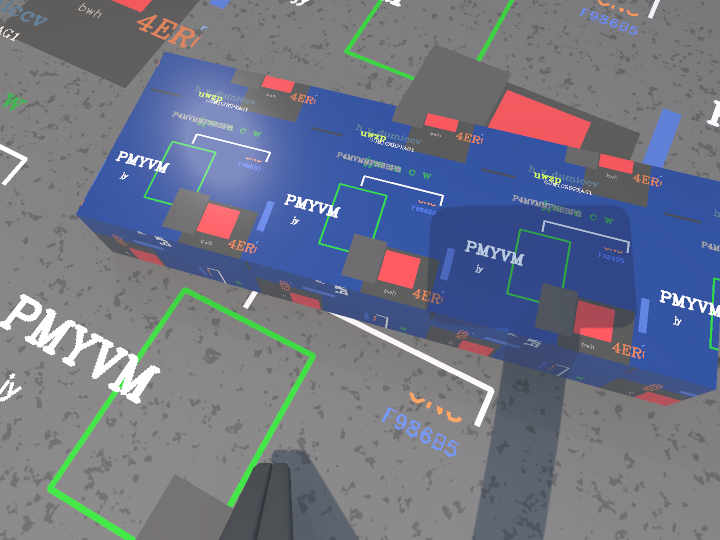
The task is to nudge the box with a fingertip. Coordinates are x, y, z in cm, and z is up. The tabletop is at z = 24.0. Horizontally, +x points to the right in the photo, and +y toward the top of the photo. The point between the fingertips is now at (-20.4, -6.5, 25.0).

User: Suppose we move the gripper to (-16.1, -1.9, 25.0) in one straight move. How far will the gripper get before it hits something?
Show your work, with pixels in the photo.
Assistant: Path of the gripper's tip: (273, 469) to (437, 297)
Height above the table: 1.0 cm to 1.0 cm
After 5.1 cm, a finger hits the box at (420, 322).
Answer: About 5.1 cm

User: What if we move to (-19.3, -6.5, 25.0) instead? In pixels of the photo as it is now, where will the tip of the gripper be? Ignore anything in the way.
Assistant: (318, 469)
